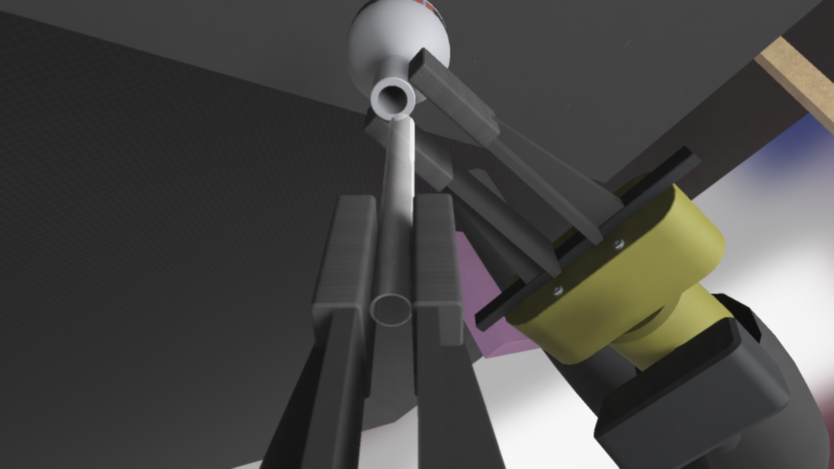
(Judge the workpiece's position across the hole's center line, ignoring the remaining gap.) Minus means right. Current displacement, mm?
-4.0 mm
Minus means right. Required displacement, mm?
4.0 mm
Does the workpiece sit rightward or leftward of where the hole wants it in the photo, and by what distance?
Rightward, 4.0 mm
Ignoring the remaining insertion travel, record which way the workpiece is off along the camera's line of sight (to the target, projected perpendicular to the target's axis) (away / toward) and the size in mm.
Away, 2.6 mm
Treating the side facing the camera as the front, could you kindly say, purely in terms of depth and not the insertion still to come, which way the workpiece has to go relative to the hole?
Toward the front
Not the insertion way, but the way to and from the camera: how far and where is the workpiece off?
2.6 mm too far from the camera
